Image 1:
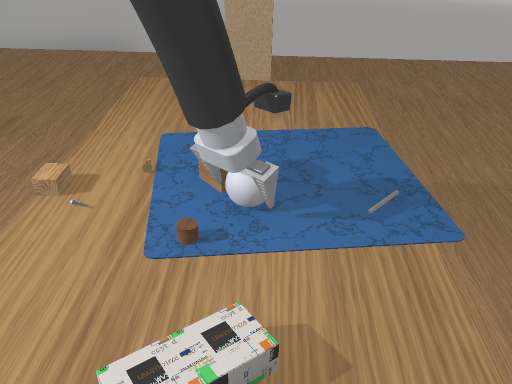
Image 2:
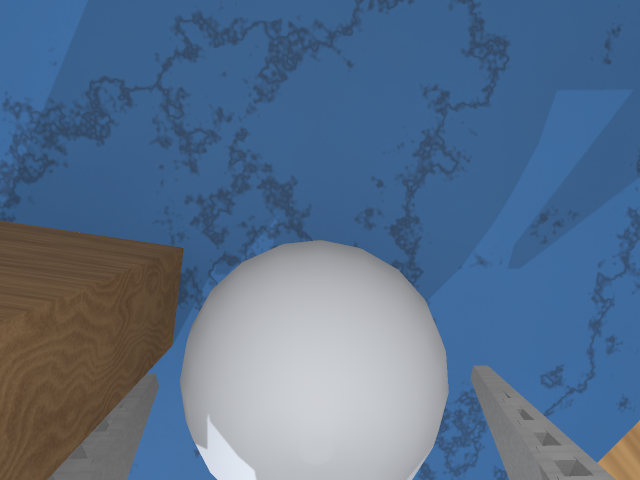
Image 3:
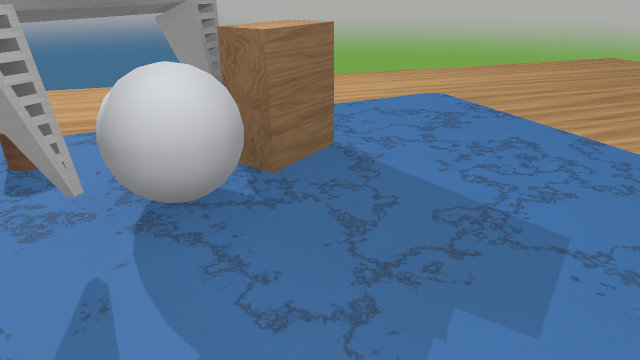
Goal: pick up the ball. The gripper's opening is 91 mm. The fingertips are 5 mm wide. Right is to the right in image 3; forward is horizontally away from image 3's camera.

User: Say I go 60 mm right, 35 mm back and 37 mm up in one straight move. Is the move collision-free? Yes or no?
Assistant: No
